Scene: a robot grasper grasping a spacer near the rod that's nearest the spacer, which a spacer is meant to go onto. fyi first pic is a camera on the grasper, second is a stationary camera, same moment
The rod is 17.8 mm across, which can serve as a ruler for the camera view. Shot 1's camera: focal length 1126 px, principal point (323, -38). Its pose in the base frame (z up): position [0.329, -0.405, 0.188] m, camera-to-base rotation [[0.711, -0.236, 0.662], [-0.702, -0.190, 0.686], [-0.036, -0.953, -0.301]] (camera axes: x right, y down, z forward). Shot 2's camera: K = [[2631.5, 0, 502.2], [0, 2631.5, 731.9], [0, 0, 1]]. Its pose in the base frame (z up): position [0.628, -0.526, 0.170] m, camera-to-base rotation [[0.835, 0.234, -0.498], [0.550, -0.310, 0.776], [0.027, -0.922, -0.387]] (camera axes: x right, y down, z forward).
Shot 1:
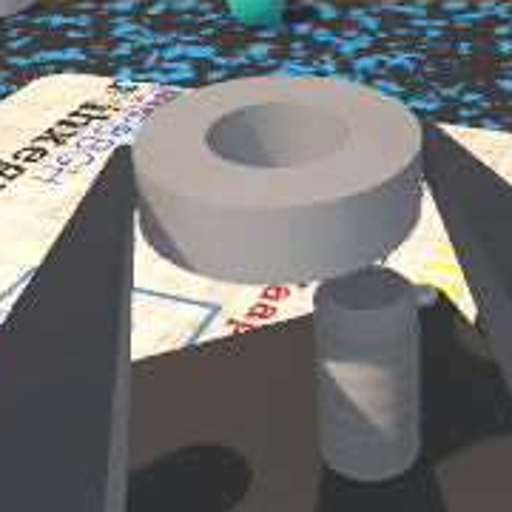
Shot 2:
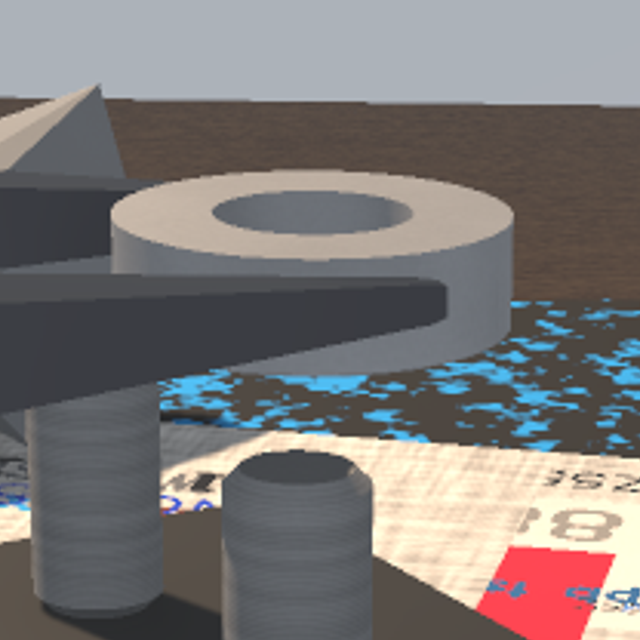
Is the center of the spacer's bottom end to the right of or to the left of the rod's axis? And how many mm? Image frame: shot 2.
2.0 mm right
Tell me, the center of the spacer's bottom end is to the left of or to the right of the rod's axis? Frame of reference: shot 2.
Right
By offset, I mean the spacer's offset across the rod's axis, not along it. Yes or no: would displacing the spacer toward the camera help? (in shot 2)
Yes
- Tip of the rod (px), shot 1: (365, 285)
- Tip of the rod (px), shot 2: (297, 466)
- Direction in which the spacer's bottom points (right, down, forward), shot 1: [0.02, 0.95, 0.31]
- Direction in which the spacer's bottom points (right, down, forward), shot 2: [-0.02, 0.92, 0.40]
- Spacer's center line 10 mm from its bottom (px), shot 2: (313, 240)
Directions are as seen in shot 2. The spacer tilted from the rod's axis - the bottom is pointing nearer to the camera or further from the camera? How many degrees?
1° further
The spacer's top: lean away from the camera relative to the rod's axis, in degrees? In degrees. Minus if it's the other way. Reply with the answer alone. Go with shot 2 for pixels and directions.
-1
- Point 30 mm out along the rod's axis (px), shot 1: (361, 124)
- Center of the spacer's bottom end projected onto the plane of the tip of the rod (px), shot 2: (314, 432)
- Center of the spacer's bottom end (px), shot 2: (313, 322)
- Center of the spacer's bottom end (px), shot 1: (280, 204)
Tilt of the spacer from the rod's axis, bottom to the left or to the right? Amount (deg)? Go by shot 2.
0°
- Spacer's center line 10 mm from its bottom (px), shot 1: (278, 151)
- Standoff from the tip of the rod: 13.6 mm
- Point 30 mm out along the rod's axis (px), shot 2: (296, 211)
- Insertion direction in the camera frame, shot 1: [0.04, 0.95, 0.30]
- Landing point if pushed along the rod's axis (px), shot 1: (284, 275)
